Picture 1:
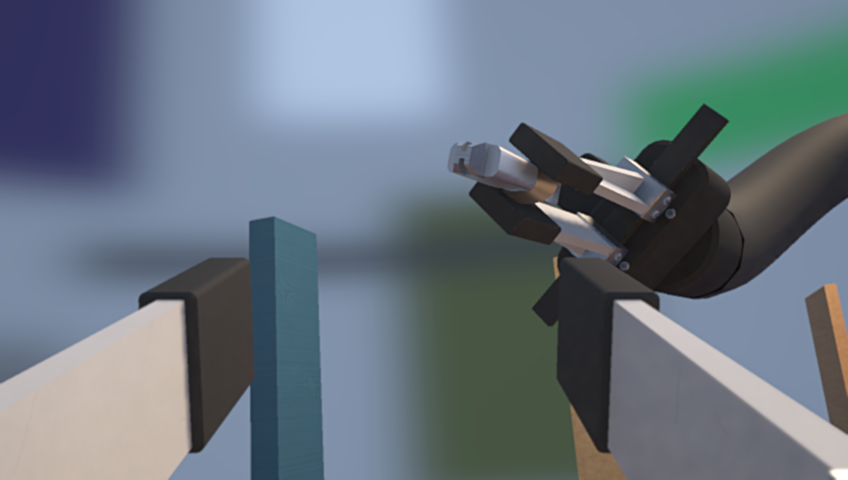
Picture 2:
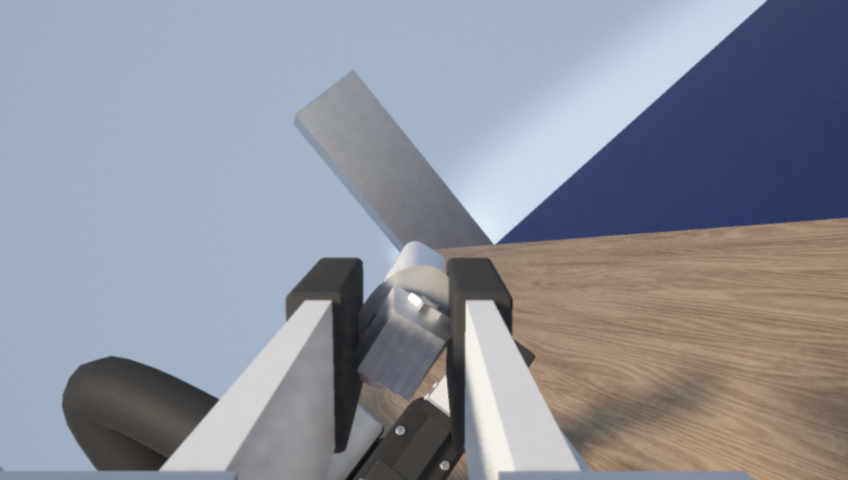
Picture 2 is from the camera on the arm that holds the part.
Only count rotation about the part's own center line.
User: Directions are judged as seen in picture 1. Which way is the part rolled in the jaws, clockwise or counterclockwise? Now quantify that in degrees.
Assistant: counterclockwise, 32°

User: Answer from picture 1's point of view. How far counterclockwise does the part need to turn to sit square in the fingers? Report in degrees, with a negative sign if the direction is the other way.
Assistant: -32
